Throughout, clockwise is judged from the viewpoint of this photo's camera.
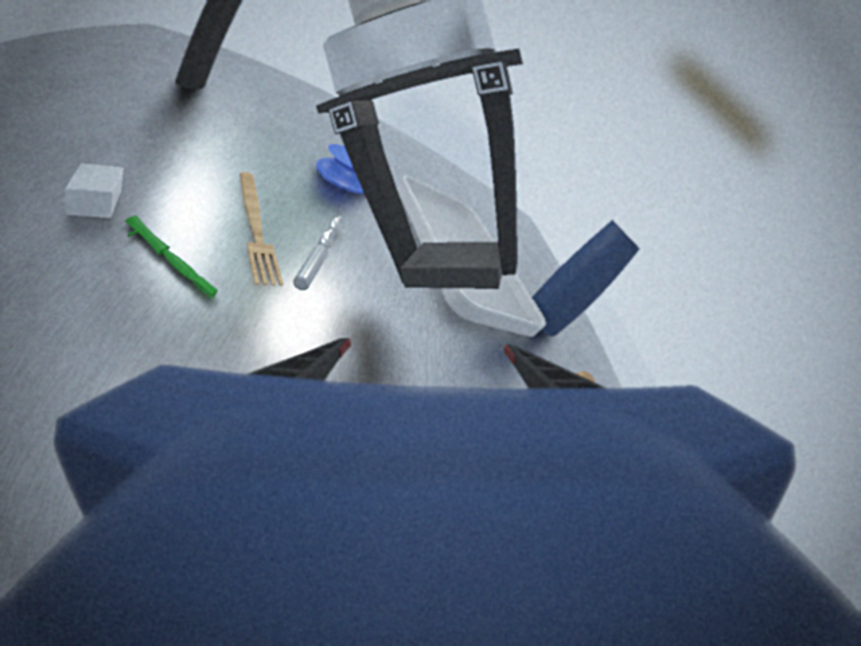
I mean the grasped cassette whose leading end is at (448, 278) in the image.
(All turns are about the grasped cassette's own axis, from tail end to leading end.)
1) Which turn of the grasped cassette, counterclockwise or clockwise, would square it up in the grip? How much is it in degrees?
Counterclockwise, 6 degrees

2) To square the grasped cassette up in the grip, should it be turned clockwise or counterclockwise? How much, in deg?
Counterclockwise, 6 degrees
